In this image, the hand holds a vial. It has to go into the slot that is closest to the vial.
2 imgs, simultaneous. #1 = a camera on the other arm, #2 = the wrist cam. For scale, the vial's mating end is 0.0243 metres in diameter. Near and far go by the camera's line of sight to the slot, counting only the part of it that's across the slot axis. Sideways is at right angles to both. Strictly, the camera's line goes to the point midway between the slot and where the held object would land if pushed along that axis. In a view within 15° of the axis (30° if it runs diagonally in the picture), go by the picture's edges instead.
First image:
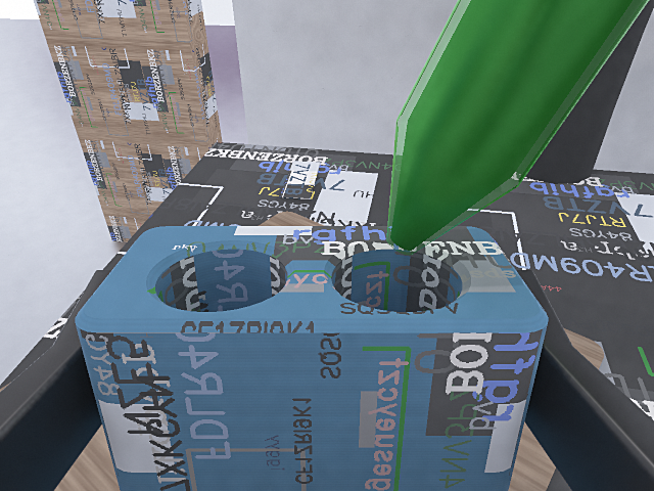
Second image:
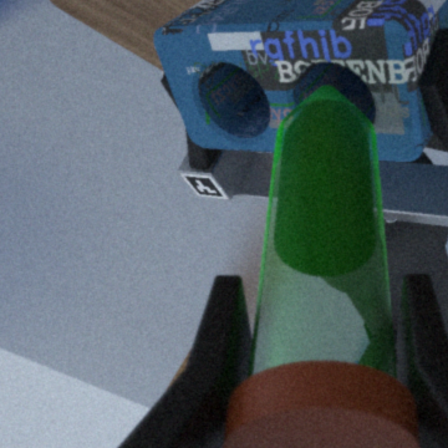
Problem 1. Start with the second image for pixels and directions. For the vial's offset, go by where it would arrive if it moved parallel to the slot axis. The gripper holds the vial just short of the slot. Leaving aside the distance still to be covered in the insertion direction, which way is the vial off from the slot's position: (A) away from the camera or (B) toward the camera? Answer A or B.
B
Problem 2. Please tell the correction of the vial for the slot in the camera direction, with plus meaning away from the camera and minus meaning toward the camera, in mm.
+4.3 mm
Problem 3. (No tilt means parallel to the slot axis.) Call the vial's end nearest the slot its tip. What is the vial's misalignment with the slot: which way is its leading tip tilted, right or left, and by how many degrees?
Left, 20 degrees
